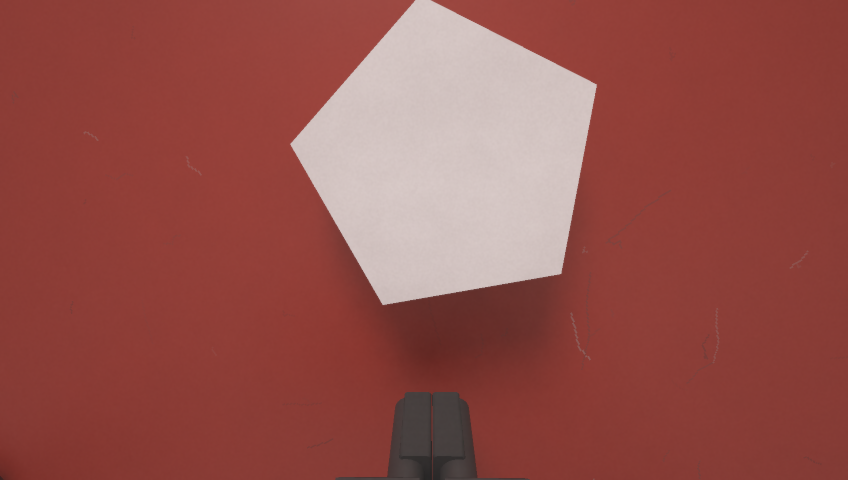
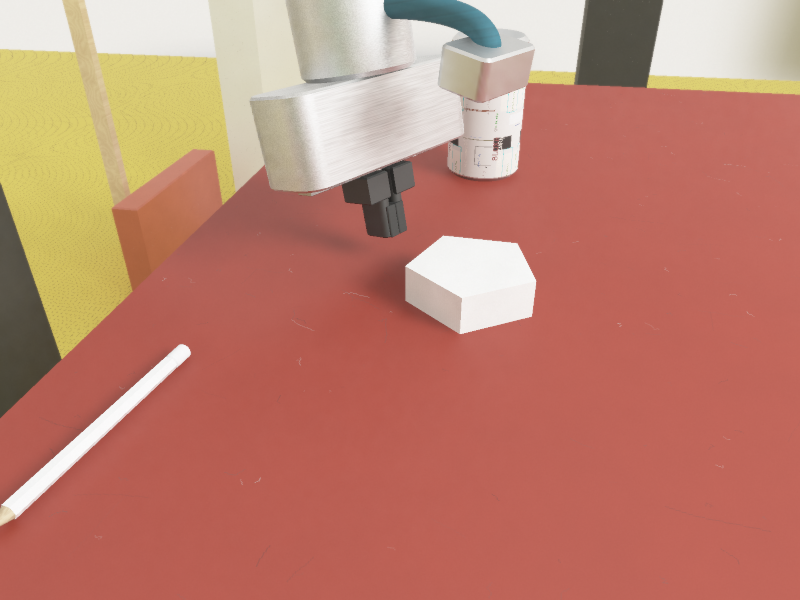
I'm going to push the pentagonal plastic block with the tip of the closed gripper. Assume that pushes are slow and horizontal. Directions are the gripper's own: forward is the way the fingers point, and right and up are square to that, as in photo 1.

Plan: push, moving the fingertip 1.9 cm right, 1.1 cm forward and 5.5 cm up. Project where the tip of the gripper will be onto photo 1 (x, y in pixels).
(497, 245)

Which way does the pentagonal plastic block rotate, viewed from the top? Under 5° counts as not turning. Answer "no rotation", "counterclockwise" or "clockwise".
counterclockwise

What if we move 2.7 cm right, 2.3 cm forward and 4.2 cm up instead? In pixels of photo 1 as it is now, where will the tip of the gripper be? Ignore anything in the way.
(515, 269)

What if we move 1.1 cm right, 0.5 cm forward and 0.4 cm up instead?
(468, 403)

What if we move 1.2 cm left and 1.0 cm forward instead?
(395, 401)

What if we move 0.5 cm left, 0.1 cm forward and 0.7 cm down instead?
(417, 438)

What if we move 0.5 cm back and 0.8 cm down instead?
(432, 458)

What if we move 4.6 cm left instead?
(283, 423)
